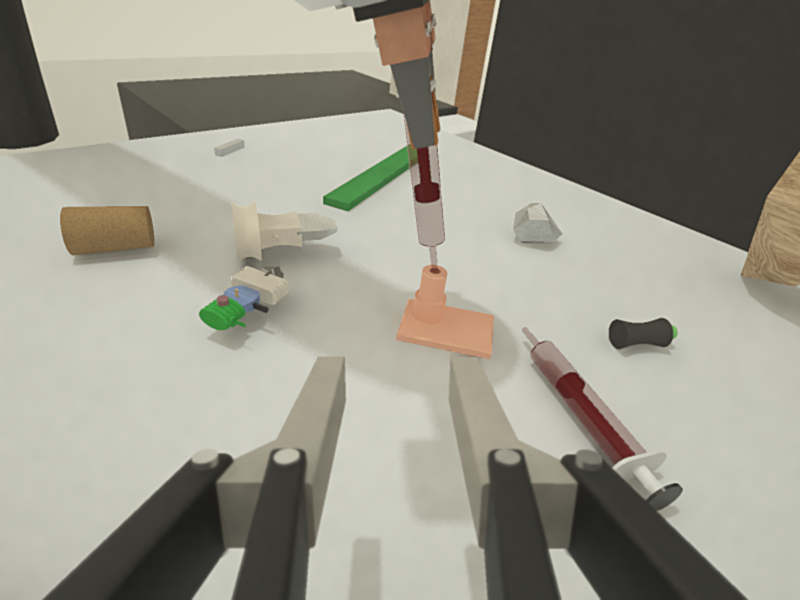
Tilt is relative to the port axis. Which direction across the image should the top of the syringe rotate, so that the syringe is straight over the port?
Right
